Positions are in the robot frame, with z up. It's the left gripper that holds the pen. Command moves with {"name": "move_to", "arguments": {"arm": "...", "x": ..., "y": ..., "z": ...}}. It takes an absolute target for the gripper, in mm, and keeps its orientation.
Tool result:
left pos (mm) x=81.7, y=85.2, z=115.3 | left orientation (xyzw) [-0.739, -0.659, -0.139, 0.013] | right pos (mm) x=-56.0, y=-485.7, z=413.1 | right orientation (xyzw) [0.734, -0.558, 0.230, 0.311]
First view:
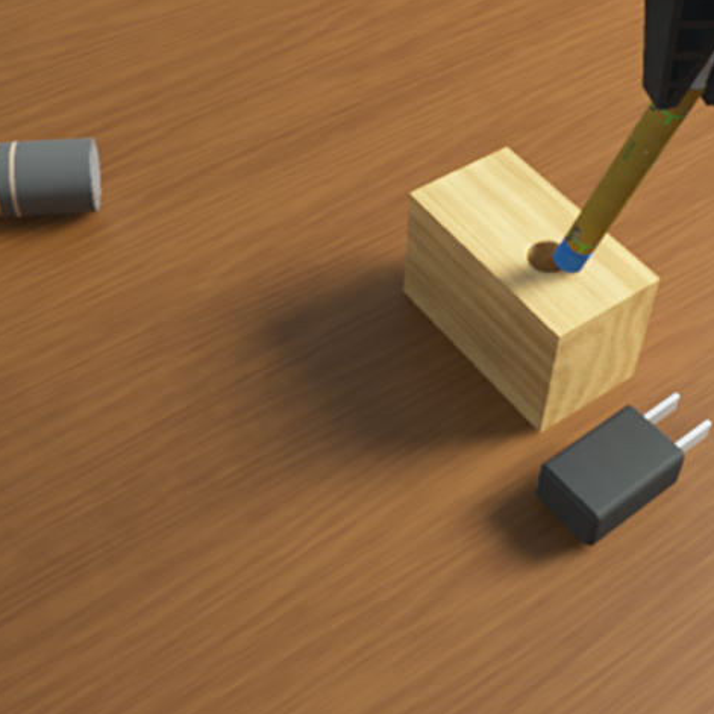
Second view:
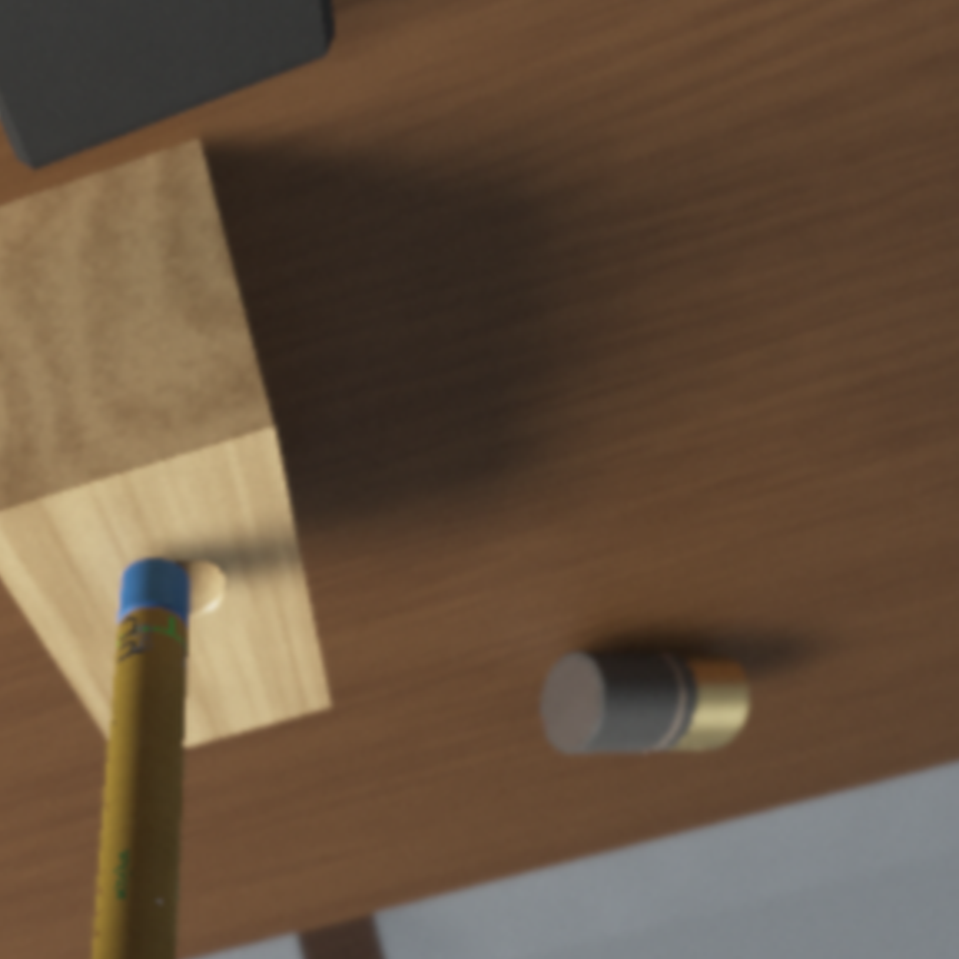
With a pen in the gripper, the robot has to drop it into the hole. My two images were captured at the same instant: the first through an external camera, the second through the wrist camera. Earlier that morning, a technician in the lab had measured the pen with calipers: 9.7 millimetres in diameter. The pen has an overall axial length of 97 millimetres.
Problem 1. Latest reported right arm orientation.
[0.734, -0.558, 0.230, 0.311]
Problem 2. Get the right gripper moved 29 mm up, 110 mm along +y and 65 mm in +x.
{"name": "move_to", "arguments": {"arm": "right", "x": 9.0, "y": -375.7, "z": 442.1}}
